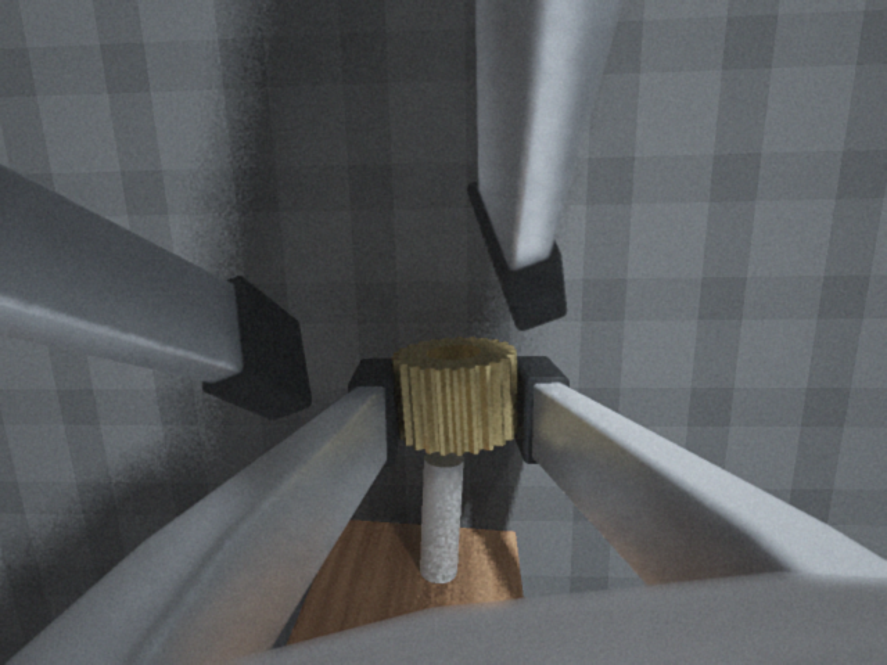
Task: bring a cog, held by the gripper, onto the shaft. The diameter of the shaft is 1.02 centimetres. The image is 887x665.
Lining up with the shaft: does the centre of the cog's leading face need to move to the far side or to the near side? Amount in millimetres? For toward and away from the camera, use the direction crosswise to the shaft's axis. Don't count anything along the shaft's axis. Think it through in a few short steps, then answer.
Leading end at (458, 428), shaft at (443, 458)
Gap along the axis ≈ 9.4 mm
Pushed straight on, it lands at (456, 462)
Its miss has a component of 3.9 px to the near side
Scale that way ≈ 1.85 px/mm
Offset = 3.9 / 1.85 = 2.1 mm
Answer: 2.1 mm to the far side
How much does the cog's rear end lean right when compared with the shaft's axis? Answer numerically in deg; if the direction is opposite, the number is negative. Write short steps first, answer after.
Leading end at (458, 428)
10 mm back along its center line: (455, 390)
If it were straight, that would be at (460, 390)
The difference has a component of 4.3 px left
At about 4.08 px/mm, that's 4.3 / 4.08 = 1.1 mm
Its rear end leans asin(1.1 / 10) = 6° that way, so its leading end points right
Answer: -6
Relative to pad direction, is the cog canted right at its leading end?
yes
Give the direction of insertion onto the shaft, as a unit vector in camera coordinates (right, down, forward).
[-0.04, 0.97, 0.25]
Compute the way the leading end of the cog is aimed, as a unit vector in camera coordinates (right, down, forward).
[0.06, 0.97, 0.23]
